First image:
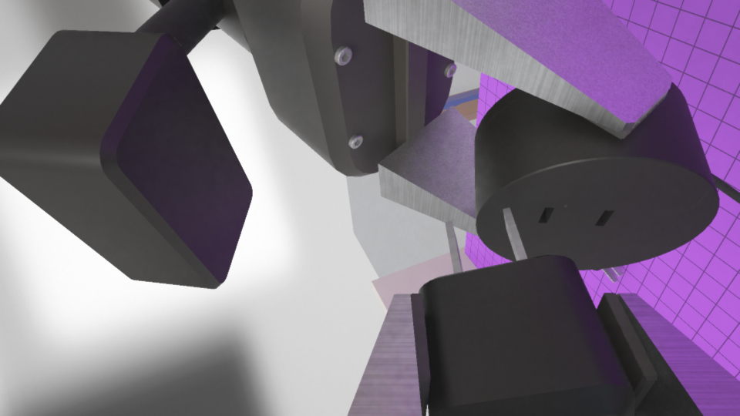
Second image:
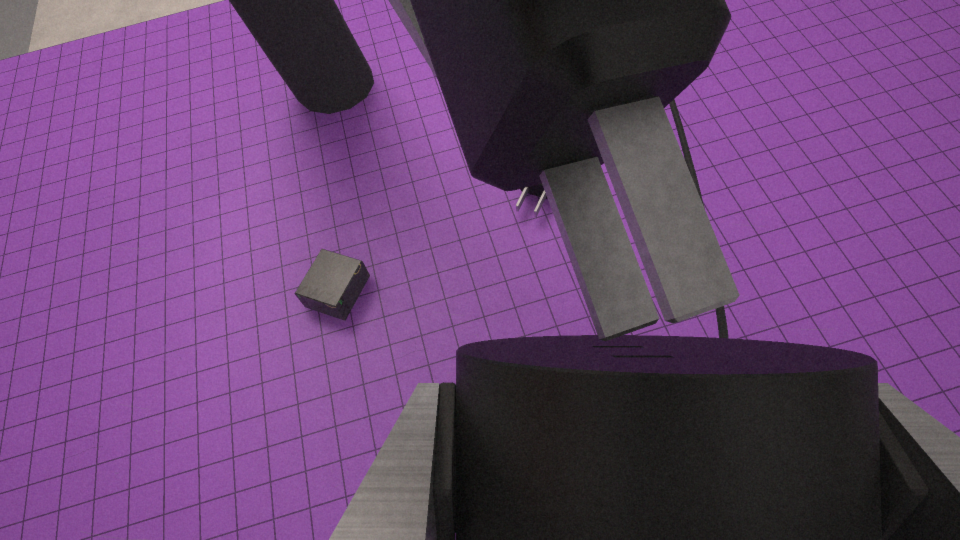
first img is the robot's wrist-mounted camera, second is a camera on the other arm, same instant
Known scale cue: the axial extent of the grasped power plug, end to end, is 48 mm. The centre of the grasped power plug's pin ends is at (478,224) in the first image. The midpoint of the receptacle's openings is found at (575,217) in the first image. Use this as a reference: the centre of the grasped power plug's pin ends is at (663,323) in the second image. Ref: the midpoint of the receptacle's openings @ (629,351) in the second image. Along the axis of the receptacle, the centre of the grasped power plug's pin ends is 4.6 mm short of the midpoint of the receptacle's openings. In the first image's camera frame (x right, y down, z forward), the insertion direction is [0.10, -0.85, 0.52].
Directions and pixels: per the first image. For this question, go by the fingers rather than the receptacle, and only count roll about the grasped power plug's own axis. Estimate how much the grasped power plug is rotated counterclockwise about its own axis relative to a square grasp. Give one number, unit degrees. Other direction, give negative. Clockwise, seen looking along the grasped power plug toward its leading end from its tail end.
17

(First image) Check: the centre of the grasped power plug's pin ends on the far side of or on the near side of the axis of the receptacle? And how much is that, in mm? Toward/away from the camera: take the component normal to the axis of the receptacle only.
near side, 7.6 mm

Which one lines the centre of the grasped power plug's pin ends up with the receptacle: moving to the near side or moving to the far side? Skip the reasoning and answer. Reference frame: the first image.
far side

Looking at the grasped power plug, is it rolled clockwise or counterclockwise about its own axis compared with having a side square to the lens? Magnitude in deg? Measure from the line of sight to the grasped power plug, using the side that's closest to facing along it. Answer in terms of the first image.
clockwise, 1 degree

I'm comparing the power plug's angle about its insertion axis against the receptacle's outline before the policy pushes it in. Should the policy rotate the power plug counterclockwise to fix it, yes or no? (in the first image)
No.

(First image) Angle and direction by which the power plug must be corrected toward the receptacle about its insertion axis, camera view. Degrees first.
15° clockwise

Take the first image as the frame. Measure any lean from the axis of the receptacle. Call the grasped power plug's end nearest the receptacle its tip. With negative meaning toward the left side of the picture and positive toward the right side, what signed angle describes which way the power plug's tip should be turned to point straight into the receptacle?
+11°

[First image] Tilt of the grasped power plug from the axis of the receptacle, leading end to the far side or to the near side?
far side

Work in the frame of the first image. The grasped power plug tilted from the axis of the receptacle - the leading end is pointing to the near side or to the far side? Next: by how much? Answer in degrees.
far side, 17 degrees
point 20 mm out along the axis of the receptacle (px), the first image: (587,300)
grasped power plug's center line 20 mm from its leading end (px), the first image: (496,293)
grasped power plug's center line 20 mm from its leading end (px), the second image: (586,123)
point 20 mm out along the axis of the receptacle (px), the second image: (627,193)
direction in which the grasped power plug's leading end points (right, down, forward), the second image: [0.32, 0.94, -0.14]
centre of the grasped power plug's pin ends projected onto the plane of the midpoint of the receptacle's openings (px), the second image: (663,375)
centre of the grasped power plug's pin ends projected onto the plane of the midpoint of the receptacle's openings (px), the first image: (478,206)

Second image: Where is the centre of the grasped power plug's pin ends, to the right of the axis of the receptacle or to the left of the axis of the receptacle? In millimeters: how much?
right, 3.5 mm
